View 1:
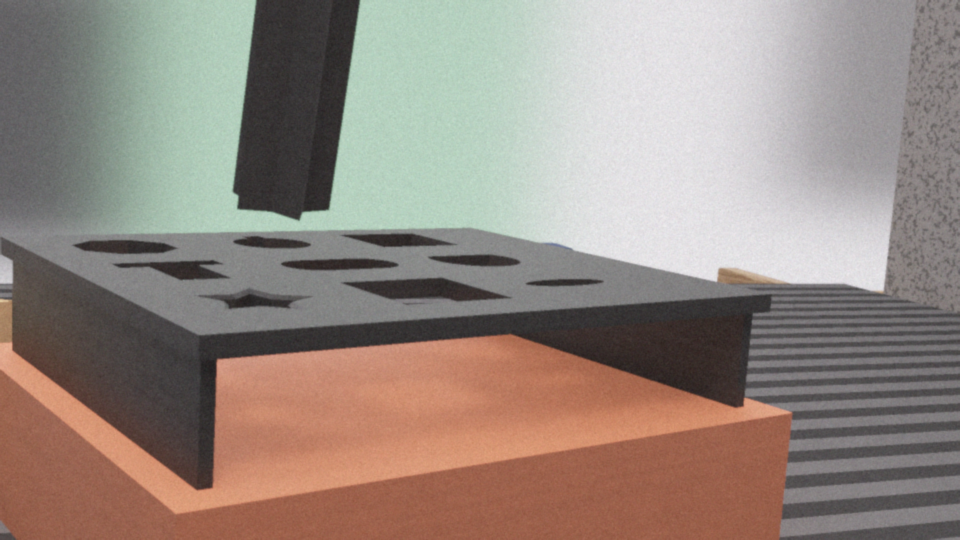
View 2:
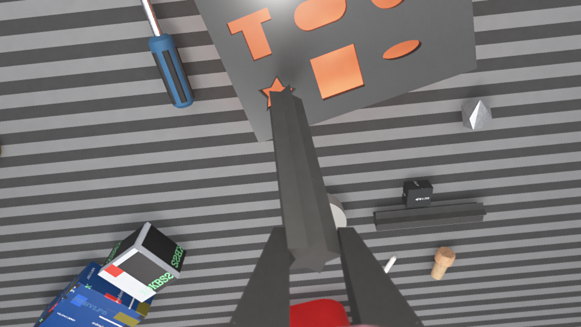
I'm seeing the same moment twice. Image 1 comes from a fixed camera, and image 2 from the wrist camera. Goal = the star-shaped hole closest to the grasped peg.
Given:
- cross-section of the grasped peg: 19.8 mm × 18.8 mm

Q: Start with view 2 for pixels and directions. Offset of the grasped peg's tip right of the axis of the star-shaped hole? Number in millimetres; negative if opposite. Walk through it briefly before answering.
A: Tip at (283, 99), star-shaped hole at (277, 95)
Gap along the axis ≈ 18.4 mm
Pushed straight in, it lands at (283, 90)
Its miss has a component of 5.9 px right
Scale that way ≈ 1.6 px/mm
Offset = 5.9 / 1.6 = 3.7 mm
=> 3.7
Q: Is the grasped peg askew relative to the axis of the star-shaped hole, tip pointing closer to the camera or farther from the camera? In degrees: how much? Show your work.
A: If it were straight, the grasped peg would be seen about 19° from end-on
It's seen about 30° from end-on
Its tail end leans 30 - 19 = 11° farther from the camera, so its tip points closer to the camera
=> closer, 11 degrees
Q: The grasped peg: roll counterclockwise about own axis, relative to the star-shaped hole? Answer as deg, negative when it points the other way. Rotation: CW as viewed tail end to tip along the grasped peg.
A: -20
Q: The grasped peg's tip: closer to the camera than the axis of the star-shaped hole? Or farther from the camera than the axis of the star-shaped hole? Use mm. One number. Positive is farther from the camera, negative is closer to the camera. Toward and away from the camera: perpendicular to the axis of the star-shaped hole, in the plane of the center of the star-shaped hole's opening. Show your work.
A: View 2: tip at (283, 99), star-shaped hole at (277, 95)
View 1: tip at (277, 205), star-shaped hole at (257, 299)
Let g be the gap along the axis, d the offset away from view 2's camera, and s the offset to the right in view 2
s ≈ 3.7 mm
In view 2 it looks 2.6 mm out along the axis: 0.32 g + 0.95 d - 0.03 s = 2.6
In view 1 it looks 18.8 mm out along the axis: 0.98 g - 0.18 d + 0.02 s = 18.8
Solving: g = 18.5 mm, d = -3.4 mm
=> -3.4
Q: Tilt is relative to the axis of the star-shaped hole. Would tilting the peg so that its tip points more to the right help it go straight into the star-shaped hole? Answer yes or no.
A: yes
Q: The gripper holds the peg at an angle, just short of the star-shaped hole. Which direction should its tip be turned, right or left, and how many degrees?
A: Right, 4 degrees
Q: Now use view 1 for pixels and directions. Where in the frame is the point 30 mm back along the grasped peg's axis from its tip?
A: (297, 54)
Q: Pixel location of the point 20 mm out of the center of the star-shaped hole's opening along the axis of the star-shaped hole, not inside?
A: (261, 198)
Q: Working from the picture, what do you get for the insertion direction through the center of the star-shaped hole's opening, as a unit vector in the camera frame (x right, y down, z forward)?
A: [-0.06, 0.99, 0.14]
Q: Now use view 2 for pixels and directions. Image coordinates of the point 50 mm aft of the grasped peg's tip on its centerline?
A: (293, 153)
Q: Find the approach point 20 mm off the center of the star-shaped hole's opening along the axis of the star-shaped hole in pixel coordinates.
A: (277, 106)
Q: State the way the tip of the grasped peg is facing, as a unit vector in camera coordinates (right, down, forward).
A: [-0.10, -0.64, 0.77]
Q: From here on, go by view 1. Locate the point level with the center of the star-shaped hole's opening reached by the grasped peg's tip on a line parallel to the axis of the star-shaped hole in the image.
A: (273, 296)
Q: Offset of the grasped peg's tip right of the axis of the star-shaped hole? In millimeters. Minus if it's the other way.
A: 3.2
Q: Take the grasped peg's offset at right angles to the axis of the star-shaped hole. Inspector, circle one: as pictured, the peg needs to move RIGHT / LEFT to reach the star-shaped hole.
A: Left
